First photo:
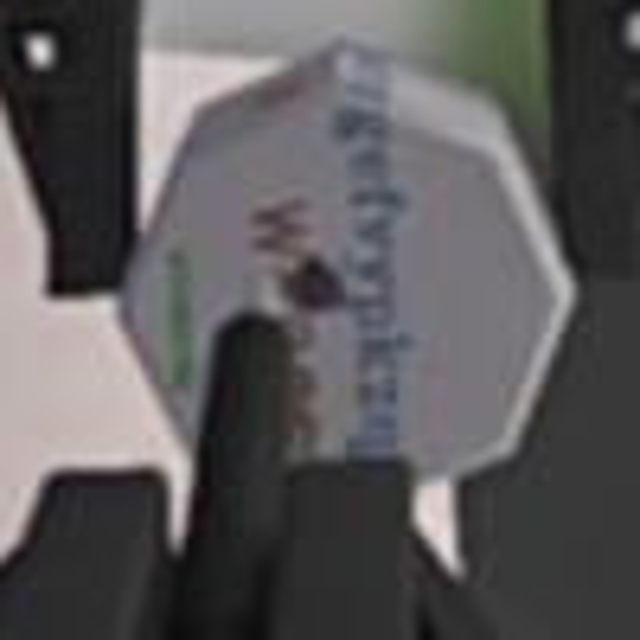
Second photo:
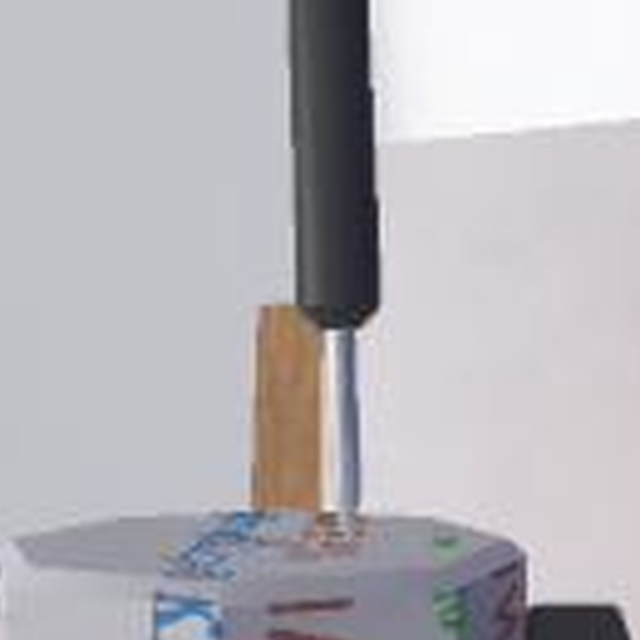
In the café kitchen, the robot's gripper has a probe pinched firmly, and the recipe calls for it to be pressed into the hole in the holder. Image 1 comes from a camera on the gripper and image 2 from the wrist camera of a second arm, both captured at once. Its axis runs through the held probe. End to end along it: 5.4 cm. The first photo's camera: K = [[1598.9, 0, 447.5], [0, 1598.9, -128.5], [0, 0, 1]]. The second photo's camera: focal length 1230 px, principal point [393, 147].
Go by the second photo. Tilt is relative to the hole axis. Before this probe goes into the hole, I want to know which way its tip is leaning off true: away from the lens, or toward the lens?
Toward the lens

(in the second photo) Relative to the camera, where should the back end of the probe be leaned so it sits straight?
Toward the camera

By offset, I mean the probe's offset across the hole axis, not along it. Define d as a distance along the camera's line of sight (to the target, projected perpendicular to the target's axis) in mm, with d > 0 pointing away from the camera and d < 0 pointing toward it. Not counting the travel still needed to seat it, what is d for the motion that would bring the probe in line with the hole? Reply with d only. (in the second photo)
2.6

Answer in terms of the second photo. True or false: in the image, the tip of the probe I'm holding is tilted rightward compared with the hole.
True

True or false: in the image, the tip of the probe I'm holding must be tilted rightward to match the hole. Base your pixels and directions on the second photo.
False

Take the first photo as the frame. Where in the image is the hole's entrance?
[313, 288]

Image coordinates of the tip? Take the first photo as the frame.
[261, 265]

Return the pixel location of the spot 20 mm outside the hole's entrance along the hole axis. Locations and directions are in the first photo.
[298, 393]

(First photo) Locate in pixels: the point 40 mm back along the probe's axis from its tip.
[234, 532]

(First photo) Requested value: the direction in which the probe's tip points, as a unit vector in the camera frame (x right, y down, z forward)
[-0.08, -0.14, 0.99]

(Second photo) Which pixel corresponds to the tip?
[348, 540]

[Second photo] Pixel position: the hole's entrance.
[290, 542]

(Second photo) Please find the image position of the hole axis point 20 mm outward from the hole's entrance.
[293, 259]

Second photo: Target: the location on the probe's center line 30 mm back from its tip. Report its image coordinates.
[332, 118]

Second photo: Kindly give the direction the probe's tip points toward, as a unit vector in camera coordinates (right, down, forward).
[0.05, 0.98, -0.21]

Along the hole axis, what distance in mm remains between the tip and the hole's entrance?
0.4 mm

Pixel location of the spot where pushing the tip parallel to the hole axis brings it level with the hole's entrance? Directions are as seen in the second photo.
[348, 546]

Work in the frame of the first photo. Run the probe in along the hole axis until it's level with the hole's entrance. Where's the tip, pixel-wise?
[261, 263]

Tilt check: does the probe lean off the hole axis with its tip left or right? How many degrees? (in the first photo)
Left, 3°

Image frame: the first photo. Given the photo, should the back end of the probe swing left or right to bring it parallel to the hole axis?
Left
